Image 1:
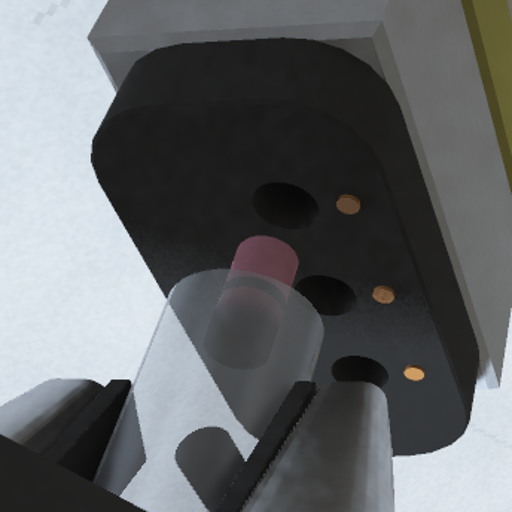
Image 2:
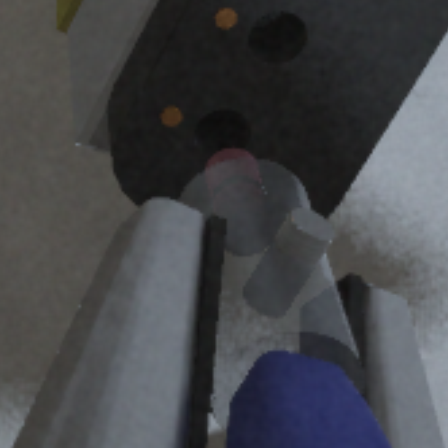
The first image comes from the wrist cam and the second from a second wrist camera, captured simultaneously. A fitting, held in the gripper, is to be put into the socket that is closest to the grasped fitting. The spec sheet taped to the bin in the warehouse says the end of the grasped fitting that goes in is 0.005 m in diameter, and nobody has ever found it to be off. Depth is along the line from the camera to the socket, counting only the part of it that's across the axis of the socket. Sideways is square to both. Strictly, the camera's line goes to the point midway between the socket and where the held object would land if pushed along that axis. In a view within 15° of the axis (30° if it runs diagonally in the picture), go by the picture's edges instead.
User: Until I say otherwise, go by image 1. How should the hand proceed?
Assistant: It's lined up and straight, so slide it straight in.
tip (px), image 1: (268, 255)
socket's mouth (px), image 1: (285, 206)
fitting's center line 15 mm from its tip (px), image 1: (220, 395)
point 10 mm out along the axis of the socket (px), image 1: (257, 289)
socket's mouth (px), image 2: (222, 134)
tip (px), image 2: (231, 168)
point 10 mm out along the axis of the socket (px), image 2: (236, 192)
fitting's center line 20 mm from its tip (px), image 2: (264, 302)
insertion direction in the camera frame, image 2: [-0.23, -0.44, 0.87]
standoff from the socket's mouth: 6 mm
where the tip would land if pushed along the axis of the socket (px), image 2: (222, 134)
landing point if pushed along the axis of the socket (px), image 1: (285, 206)
